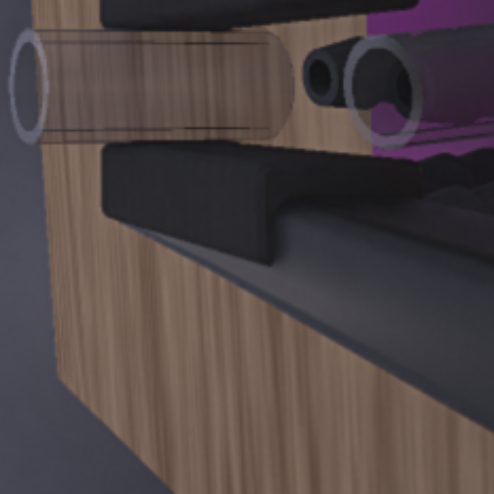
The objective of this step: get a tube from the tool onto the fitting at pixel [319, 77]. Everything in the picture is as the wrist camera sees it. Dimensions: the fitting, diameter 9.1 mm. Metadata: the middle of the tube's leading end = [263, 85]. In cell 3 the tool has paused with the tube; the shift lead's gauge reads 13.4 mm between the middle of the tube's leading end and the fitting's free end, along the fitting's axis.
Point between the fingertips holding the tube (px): [161, 85]
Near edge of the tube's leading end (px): [296, 81]
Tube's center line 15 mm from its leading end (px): [134, 86]
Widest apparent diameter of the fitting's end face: 58 px
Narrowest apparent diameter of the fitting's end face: 35 px
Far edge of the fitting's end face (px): [302, 79]
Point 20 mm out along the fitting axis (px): [165, 94]
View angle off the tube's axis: 58.7 degrees
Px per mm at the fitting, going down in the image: 8.3
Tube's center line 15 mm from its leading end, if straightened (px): [135, 99]
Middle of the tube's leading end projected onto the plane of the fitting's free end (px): [373, 73]

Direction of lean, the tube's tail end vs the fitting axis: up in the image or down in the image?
Up

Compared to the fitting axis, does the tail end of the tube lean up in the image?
Yes

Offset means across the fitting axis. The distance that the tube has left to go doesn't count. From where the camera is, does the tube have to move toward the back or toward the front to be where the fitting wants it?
back
